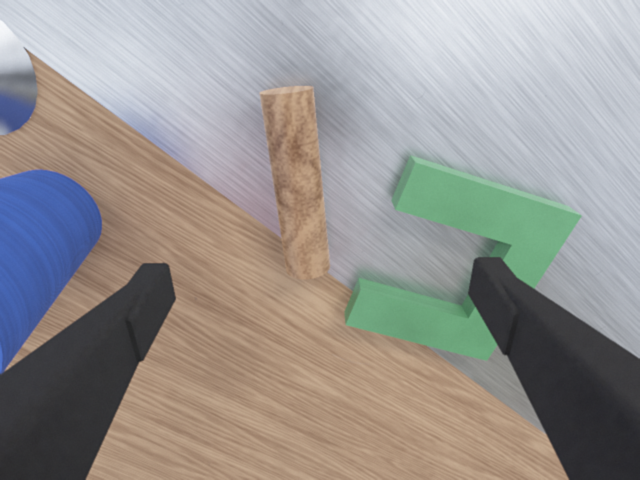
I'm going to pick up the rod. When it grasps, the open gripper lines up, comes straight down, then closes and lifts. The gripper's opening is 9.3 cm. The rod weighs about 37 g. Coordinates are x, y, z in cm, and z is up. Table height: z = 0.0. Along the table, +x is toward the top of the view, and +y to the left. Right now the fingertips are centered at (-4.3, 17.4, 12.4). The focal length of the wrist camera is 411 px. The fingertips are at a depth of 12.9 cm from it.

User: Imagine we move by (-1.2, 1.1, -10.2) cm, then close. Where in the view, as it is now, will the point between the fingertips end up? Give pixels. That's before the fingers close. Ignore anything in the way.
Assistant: (299, 198)

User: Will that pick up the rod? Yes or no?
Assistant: No
